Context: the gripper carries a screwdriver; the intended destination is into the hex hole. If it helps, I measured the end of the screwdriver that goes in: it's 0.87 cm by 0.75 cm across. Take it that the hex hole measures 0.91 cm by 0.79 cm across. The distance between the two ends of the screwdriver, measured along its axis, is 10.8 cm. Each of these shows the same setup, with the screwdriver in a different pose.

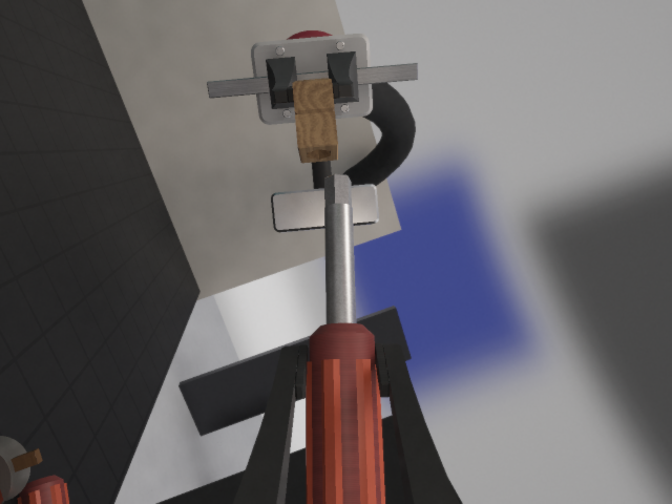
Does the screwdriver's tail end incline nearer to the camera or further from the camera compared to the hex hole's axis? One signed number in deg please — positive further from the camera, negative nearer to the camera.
-6.6
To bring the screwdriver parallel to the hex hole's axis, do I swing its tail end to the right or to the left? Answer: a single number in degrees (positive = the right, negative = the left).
3.9
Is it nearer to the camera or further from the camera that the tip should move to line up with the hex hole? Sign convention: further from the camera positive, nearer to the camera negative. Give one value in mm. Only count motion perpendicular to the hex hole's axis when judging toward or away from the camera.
8
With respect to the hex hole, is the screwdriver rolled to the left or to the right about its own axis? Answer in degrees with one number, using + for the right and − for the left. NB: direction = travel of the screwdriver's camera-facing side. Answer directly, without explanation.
-13.2
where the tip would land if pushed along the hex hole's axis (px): (334, 143)
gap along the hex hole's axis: 12 mm

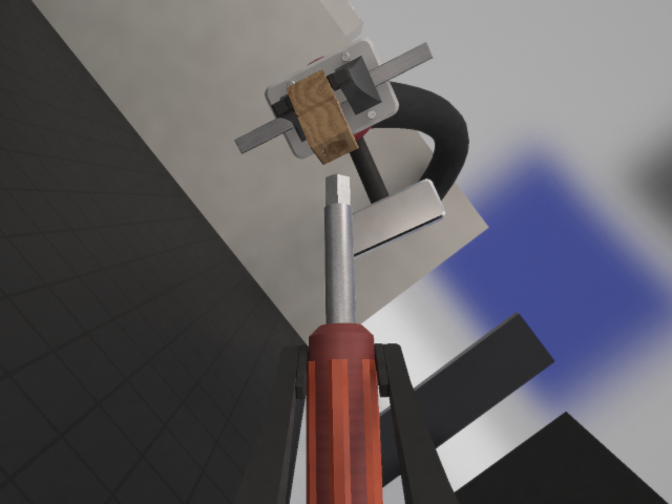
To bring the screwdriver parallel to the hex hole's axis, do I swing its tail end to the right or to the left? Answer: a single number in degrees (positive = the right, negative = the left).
19.4
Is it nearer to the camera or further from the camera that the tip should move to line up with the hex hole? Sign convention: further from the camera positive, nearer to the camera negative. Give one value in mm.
-3
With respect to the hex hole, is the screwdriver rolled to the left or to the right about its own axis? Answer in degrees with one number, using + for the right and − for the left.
15.0
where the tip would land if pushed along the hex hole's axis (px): (327, 155)
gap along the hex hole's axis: 9 mm

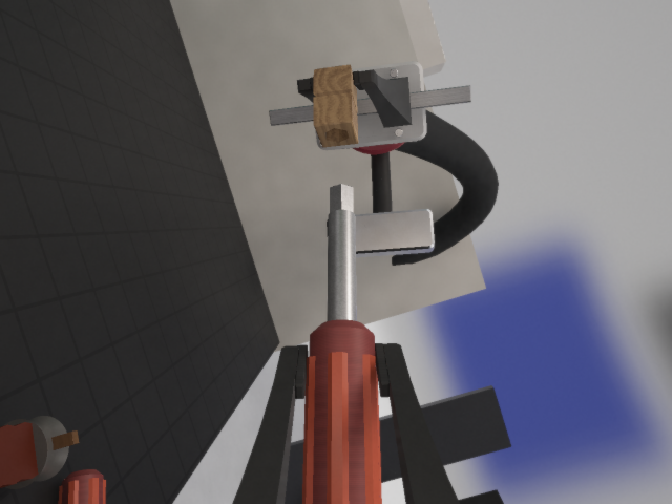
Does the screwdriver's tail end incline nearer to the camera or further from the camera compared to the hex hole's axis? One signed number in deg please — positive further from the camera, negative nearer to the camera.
-5.7
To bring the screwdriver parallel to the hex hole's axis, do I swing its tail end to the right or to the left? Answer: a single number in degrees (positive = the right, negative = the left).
0.7
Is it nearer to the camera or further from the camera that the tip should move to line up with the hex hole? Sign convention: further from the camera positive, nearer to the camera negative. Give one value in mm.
0
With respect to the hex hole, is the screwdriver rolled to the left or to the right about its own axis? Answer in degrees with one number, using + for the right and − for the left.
9.9
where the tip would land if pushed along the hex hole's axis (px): (340, 135)
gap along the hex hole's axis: 21 mm

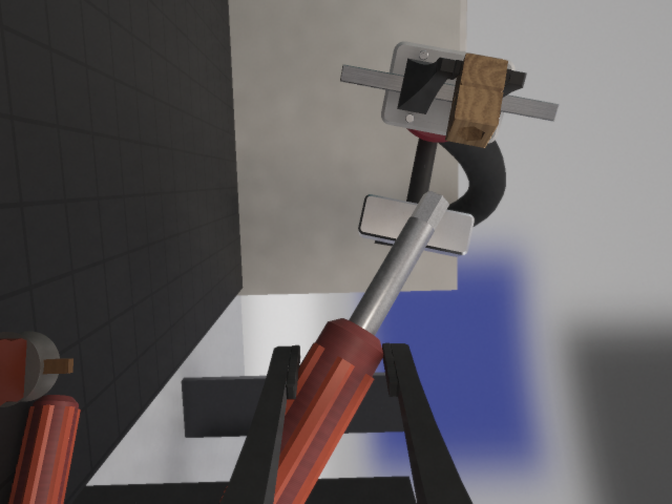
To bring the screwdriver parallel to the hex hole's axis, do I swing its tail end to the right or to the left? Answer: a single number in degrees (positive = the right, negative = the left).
18.3
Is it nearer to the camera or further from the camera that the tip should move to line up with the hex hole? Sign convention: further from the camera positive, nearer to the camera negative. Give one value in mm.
-3
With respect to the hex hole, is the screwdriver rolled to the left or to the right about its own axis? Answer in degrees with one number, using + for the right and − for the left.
15.0
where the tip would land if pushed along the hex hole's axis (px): (448, 136)
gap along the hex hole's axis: 21 mm
